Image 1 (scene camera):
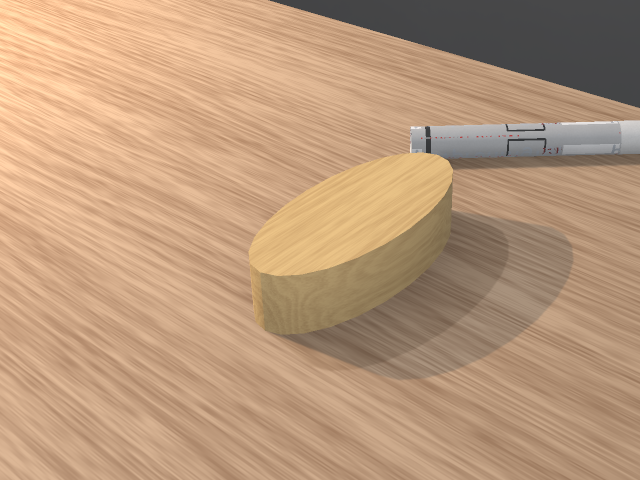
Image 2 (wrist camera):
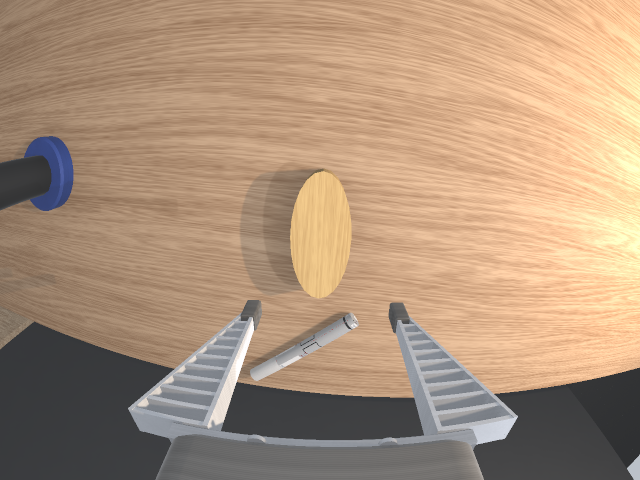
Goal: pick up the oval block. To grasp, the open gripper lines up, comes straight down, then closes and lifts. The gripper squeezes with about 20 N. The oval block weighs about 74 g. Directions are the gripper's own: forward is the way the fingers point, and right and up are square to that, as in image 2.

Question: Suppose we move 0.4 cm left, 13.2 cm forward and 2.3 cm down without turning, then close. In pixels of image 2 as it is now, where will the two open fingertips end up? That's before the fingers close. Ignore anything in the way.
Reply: (287, 256) and (357, 257)

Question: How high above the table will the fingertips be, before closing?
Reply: 1.3 cm

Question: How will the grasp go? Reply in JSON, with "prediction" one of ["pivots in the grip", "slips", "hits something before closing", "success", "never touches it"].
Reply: {"prediction": "success"}

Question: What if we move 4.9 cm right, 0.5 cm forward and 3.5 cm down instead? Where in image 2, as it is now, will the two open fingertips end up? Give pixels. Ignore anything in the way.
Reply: (354, 357) and (459, 352)

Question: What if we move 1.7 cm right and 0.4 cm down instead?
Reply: (295, 316) and (419, 316)
